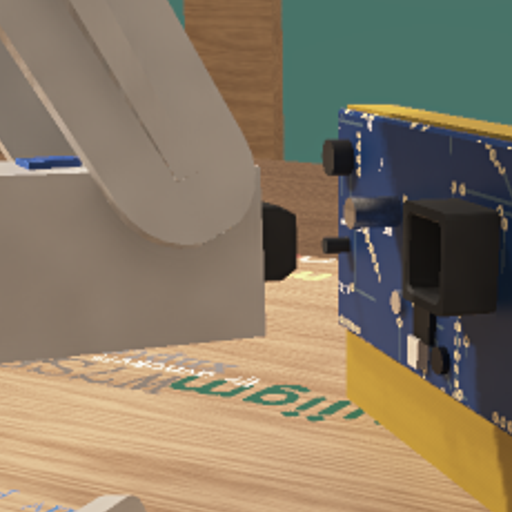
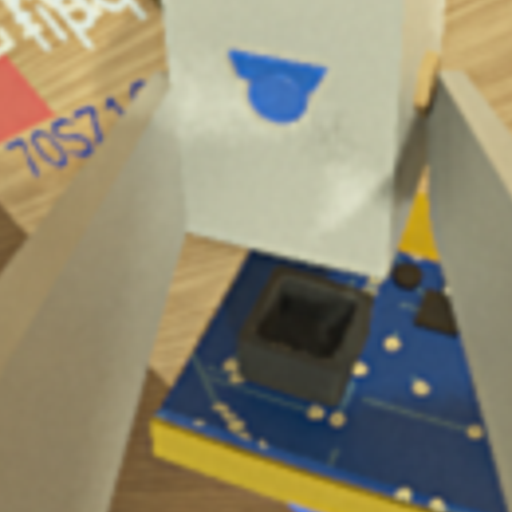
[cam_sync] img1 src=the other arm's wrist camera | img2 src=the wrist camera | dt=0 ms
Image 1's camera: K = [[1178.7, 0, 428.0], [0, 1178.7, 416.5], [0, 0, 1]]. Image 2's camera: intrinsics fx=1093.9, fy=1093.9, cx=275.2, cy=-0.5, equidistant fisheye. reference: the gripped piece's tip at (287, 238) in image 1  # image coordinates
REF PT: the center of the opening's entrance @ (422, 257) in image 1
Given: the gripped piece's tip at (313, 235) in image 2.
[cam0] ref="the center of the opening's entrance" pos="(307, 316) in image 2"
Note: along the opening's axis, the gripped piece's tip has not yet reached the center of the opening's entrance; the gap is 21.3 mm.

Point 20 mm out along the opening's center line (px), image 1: (298, 265)
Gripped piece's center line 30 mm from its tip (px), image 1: (77, 252)
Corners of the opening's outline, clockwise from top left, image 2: (283, 275), (360, 298), (333, 359), (253, 334)
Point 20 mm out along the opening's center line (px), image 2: (314, 220)
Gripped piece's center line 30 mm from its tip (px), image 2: (313, 42)
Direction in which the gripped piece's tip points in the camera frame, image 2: [0.02, 0.83, 0.55]
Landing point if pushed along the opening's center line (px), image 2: (306, 337)
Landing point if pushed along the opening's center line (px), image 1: (420, 232)
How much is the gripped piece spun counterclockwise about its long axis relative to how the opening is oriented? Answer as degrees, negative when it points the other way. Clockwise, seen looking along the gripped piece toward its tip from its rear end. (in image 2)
2
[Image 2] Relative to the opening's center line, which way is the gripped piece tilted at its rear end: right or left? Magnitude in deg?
Left, 3°
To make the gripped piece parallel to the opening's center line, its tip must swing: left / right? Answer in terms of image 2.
Left
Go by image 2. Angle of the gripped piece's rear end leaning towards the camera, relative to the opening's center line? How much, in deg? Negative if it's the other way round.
-1
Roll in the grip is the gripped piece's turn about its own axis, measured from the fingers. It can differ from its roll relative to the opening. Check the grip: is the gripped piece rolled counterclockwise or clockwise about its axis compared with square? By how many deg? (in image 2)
Clockwise, 18°
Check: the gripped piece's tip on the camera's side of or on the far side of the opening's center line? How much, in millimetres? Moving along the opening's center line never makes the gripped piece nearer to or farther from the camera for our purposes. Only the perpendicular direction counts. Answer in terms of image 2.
Camera's side, 3.9 mm
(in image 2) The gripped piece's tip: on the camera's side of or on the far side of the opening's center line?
Camera's side
